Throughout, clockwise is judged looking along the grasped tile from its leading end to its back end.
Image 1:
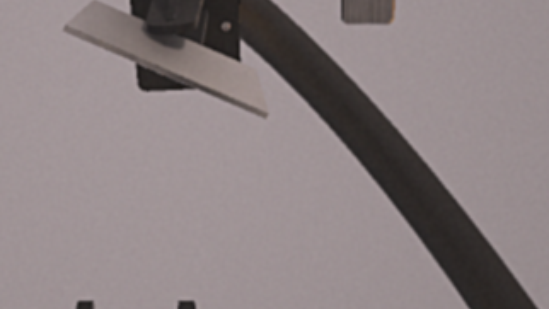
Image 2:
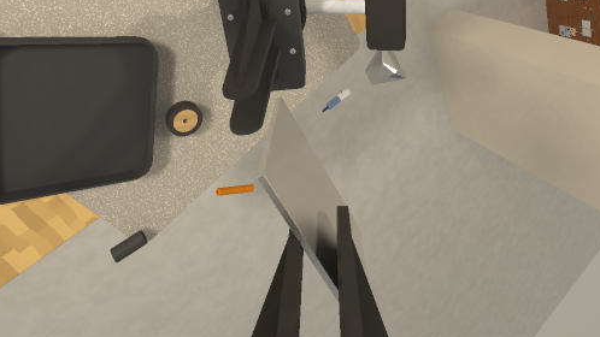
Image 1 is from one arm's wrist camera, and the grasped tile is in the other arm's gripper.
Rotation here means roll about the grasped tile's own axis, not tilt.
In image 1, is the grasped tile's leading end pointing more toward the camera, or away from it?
toward
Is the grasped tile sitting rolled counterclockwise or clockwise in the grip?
clockwise
